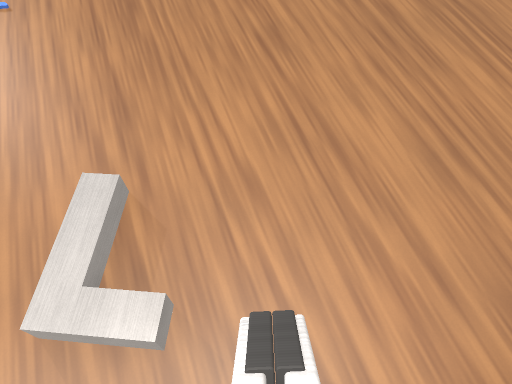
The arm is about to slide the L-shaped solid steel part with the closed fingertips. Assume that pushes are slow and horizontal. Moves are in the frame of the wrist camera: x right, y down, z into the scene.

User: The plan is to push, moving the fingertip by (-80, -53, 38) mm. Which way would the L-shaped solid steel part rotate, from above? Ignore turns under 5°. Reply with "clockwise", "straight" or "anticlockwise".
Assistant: anticlockwise

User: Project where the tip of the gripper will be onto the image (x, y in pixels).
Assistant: (101, 197)

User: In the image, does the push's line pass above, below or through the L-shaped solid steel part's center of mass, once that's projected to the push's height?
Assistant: Above it
